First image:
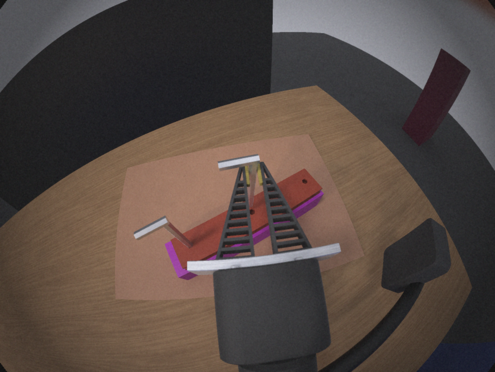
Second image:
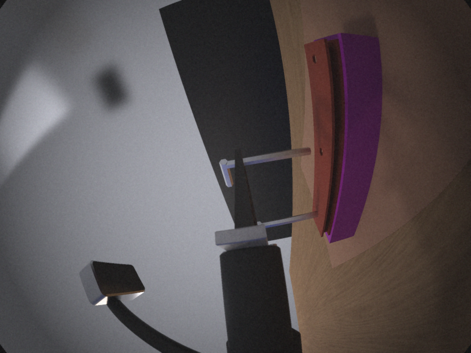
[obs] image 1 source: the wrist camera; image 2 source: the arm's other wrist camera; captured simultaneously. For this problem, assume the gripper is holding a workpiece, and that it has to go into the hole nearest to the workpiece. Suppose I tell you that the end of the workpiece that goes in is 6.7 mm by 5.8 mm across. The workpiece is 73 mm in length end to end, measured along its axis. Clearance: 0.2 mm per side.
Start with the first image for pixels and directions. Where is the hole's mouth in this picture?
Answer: [251, 211]
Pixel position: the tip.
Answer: [249, 204]
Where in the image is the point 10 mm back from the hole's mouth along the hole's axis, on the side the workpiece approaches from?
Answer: [251, 207]
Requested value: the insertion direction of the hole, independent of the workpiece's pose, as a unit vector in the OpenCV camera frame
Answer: [0.04, 0.53, 0.84]
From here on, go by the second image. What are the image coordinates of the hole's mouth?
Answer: [321, 151]
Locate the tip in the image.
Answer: [309, 150]
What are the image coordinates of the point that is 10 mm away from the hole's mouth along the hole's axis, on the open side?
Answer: [309, 153]
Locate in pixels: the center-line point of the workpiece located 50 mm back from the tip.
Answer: [249, 160]
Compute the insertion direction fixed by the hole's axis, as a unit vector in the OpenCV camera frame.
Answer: [0.98, -0.19, -0.12]
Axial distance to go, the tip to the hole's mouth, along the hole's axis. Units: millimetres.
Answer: 8.3 mm
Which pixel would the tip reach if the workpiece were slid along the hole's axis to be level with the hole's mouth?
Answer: [319, 149]
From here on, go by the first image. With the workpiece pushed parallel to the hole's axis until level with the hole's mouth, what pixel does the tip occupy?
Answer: [250, 208]
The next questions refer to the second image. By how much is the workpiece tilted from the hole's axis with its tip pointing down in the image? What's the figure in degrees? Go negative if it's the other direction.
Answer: 1
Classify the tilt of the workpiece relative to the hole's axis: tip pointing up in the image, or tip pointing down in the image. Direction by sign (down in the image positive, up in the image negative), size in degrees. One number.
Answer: 1
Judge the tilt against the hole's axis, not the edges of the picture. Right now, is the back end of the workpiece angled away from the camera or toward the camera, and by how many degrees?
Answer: Toward the camera, 3 degrees
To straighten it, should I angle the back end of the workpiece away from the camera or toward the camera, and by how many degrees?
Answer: Away from the camera, 3 degrees
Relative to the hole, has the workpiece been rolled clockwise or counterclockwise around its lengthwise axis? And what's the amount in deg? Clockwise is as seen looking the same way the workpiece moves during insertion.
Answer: Hard to tell from this view: probably between 21 degrees clockwise and 16 degrees counterclockwise. A closer look or another angle would help.
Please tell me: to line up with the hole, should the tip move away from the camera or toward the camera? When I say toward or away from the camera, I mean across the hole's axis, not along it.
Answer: toward
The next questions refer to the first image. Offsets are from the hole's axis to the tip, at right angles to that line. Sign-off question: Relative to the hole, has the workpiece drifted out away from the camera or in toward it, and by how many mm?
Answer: Out away from the camera, 3.9 mm
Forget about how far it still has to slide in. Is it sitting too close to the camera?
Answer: No
